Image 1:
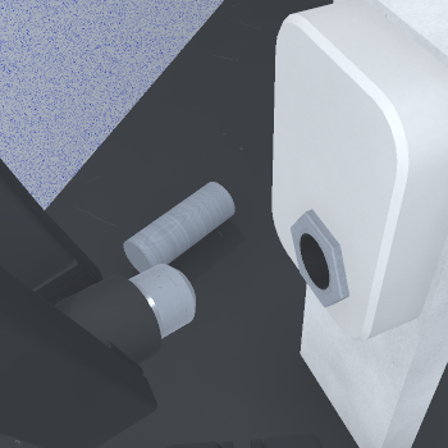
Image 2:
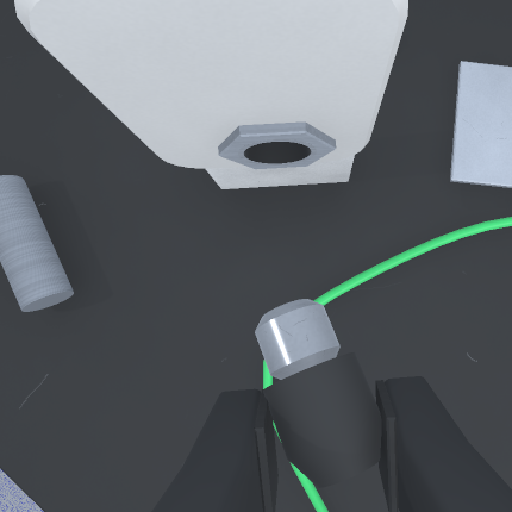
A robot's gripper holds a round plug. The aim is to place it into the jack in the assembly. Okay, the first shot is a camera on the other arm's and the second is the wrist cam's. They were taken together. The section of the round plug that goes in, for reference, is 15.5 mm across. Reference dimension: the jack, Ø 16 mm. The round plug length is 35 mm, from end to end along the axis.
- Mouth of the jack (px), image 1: (314, 261)
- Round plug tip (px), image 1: (181, 289)
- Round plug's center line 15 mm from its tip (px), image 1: (129, 317)
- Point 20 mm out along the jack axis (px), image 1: (246, 287)
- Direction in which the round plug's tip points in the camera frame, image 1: [0.71, -0.41, 0.58]
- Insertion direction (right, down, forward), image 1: [0.90, -0.34, 0.28]
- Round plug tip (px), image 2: (285, 309)
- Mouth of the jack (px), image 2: (277, 153)
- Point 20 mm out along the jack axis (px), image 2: (282, 236)
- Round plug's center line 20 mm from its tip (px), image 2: (320, 399)
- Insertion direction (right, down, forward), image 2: [-0.07, -0.99, 0.09]
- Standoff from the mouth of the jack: 37.2 mm
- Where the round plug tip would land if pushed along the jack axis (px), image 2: (275, 140)
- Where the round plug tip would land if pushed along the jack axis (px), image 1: (317, 239)

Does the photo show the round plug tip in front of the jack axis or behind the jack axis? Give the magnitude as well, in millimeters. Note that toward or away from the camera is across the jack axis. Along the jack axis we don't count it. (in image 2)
8.7 mm in front

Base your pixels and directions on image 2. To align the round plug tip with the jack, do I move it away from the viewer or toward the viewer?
Away

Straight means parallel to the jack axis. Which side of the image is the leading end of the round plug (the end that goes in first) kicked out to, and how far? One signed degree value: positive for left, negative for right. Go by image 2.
17.1°

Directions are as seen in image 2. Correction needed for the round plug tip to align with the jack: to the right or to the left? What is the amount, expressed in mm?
0.4 mm right

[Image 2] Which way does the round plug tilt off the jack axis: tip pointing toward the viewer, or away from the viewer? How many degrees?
12.1° away

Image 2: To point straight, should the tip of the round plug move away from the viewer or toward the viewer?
toward
